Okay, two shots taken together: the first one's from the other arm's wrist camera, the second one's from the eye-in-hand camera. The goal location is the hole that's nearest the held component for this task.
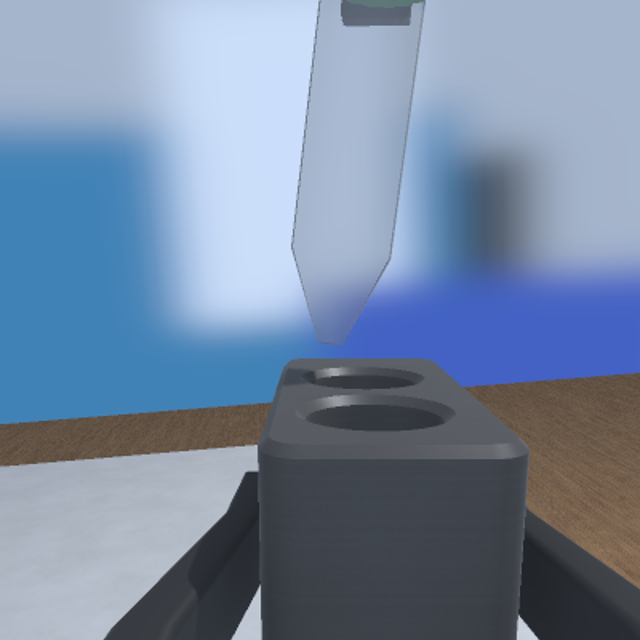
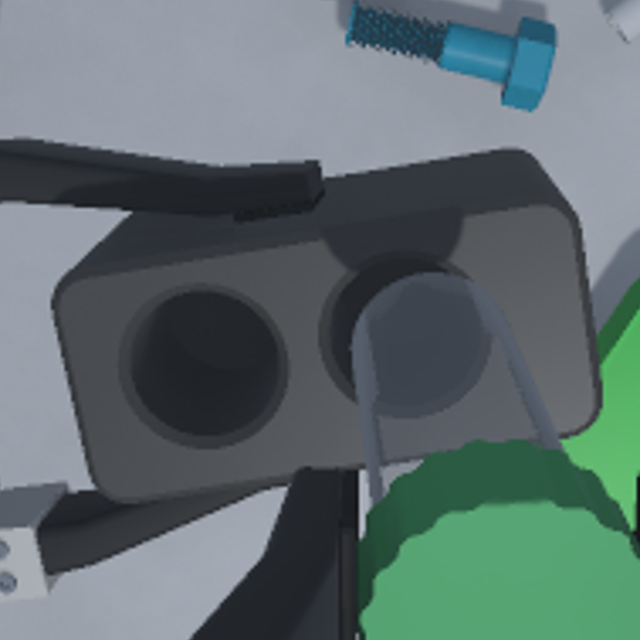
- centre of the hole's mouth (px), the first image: (362, 377)
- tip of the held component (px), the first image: (329, 343)
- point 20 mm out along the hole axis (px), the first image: (363, 302)
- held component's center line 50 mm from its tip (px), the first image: (353, 154)
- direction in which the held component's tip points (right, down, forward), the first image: [-0.12, 0.98, 0.14]
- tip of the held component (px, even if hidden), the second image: (417, 299)
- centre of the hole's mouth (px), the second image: (405, 335)
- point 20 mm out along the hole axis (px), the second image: (406, 365)
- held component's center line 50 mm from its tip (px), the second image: (449, 413)
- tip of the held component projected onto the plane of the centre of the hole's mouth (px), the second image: (416, 288)
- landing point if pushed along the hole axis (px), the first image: (329, 374)
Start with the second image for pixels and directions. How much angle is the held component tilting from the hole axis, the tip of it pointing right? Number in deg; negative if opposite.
-5
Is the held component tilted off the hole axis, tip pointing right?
no
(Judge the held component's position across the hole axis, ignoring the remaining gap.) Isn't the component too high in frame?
Yes
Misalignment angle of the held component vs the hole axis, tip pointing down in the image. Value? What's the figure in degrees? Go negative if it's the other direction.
-6
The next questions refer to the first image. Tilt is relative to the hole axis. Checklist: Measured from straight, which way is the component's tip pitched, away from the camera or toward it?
The tip is pitched 4° toward the camera.
